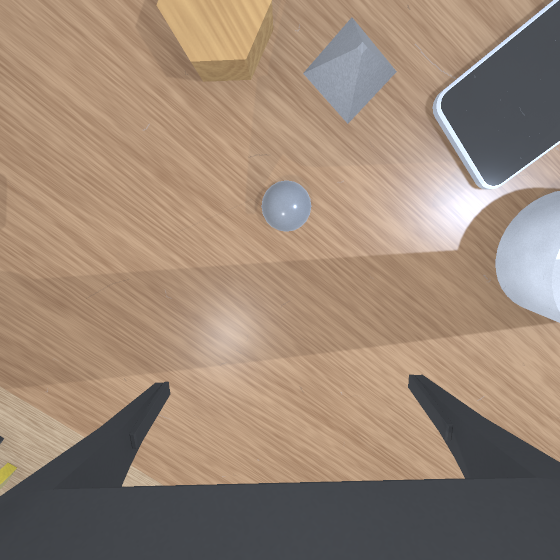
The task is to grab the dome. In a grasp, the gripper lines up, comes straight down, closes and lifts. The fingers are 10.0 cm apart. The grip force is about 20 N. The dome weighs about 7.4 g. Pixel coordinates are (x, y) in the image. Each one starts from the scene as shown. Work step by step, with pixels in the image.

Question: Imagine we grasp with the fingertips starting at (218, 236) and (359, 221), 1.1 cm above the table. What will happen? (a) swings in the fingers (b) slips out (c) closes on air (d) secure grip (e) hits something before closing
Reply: Way in: clear.
The fingers overlap it by 0.2 cm from their tips.
They meet a corner or a slope.
That's too steep for friction to hold.
Answer: b

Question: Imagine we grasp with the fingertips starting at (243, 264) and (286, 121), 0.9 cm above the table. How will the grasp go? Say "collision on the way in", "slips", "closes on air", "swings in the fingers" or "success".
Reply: Way in: clear.
The fingers overlap it by 0.2 cm from their tips.
They meet a corner or a slope.
That's too steep for friction to hold.
Answer: slips
